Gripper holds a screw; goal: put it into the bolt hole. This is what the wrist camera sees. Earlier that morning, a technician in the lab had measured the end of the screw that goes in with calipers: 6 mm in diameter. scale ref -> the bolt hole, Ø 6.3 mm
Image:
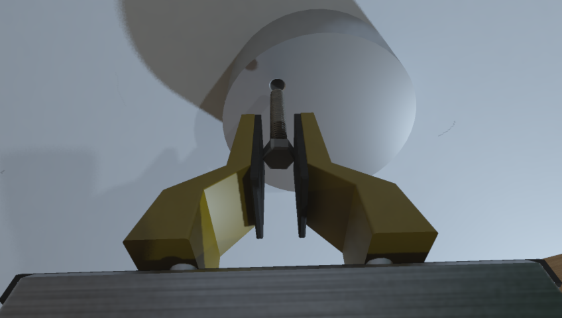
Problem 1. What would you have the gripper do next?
It's lined up and straight, so slide it straight in.
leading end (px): (277, 94)
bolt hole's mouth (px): (277, 85)
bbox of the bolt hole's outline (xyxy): [270, 79, 284, 92]
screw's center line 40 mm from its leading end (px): (279, 159)
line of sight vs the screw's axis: 30°
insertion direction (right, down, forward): [-0.02, -0.66, 0.75]
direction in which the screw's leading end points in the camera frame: [-0.02, -0.66, 0.75]
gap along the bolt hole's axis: 0.0072 m
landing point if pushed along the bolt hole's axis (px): (277, 86)
